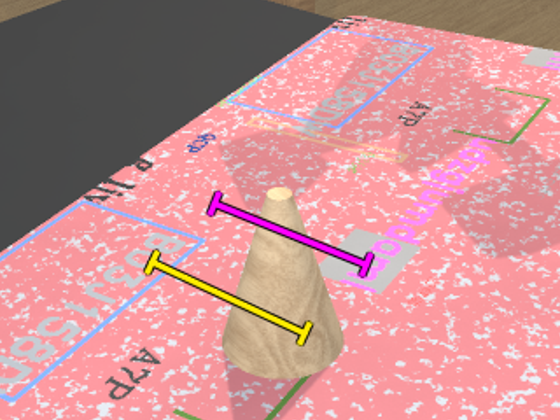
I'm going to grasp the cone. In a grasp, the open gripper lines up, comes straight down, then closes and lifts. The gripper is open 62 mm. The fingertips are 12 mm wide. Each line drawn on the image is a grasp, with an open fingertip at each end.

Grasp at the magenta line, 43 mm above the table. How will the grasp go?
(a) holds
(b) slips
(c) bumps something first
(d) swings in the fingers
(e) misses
a
